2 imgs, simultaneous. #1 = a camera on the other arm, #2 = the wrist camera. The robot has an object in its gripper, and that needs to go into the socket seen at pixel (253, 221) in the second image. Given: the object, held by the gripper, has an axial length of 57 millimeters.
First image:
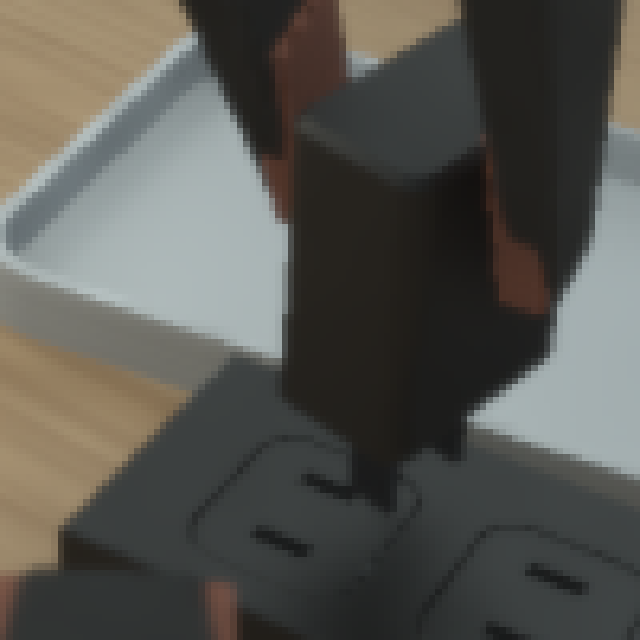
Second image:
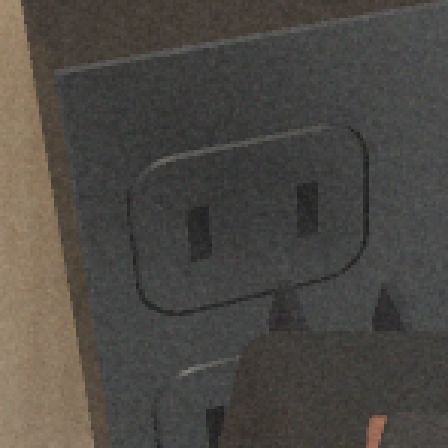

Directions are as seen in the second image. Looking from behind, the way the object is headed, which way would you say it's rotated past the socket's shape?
Clockwise.

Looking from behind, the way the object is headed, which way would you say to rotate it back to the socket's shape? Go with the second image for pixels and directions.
Counterclockwise.

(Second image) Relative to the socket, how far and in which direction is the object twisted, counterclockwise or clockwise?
It's twisted 14° clockwise.

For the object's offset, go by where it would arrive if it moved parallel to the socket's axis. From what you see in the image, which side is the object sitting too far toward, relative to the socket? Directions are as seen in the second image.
The right

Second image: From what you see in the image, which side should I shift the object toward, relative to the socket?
The left

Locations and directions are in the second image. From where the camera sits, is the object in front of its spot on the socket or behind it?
behind

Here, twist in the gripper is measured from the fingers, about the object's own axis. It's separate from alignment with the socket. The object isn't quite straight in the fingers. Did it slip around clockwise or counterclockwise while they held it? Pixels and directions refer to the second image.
It slipped around clockwise, 14 degrees.

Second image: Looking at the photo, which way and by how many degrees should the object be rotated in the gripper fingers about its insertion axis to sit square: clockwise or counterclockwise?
counterclockwise, 14°

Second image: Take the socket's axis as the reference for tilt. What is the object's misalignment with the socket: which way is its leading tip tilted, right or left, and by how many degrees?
Right, 5 degrees

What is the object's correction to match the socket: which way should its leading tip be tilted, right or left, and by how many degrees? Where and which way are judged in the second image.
Left, 5 degrees

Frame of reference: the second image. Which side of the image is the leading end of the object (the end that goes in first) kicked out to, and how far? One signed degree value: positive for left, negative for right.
-5°
